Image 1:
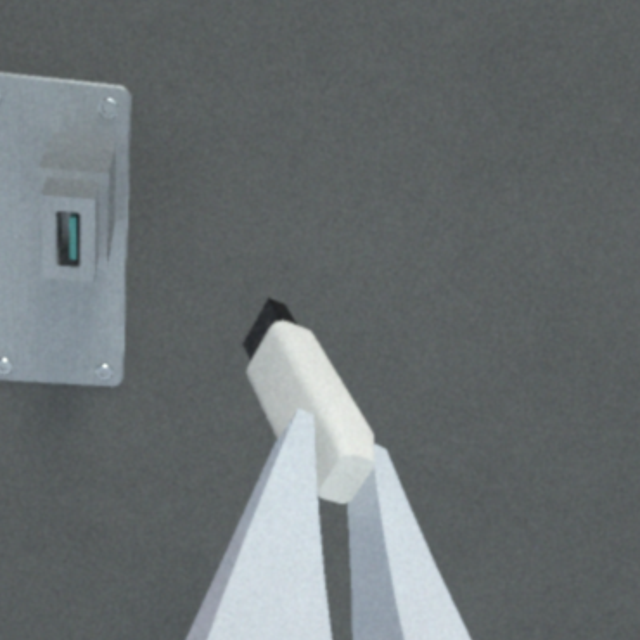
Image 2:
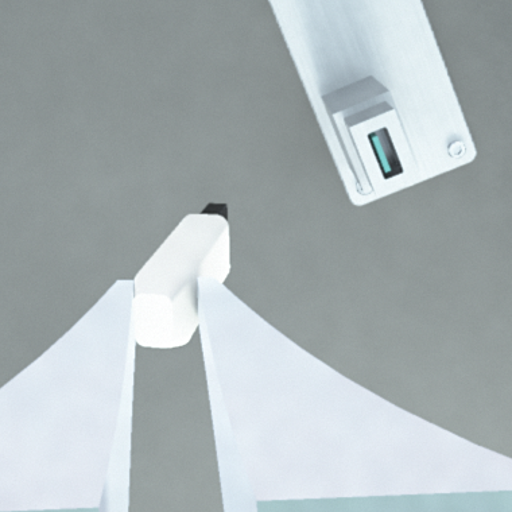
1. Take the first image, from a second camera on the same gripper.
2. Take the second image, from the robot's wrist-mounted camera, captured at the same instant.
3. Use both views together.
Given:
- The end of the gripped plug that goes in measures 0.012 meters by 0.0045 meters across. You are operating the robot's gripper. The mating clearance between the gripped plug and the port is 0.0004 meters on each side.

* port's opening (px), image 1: (68, 239)
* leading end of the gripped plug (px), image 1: (263, 324)
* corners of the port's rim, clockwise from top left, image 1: (55, 210), (80, 212), (80, 267), (56, 265)
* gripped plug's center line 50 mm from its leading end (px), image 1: (341, 468)
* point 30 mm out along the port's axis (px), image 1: (52, 293)
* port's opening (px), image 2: (385, 153)
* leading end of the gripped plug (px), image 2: (218, 228)
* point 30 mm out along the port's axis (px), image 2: (409, 182)
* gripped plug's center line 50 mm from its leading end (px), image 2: (157, 314)
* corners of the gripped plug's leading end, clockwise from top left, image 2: (208, 202), (227, 203), (228, 253), (209, 252)
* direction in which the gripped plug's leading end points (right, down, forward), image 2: [0.27, -0.28, 0.92]
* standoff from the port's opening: 25.4 mm
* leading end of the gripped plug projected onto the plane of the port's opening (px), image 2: (219, 199)
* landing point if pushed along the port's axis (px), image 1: (255, 277)
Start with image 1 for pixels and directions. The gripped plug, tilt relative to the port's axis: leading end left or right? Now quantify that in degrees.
left, 11 deg
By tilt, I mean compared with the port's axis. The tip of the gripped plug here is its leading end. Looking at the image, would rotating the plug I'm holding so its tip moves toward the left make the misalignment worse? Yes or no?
Yes
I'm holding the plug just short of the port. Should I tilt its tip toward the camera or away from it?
Away from the camera.
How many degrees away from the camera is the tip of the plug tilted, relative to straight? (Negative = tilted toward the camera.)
-4°
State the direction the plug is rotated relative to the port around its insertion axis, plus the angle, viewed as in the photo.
clockwise, 22°
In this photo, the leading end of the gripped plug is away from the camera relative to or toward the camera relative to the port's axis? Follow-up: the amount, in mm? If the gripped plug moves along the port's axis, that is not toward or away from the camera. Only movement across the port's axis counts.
away, 5.8 mm
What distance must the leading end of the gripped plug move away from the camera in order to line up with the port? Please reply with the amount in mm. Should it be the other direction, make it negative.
-5.8
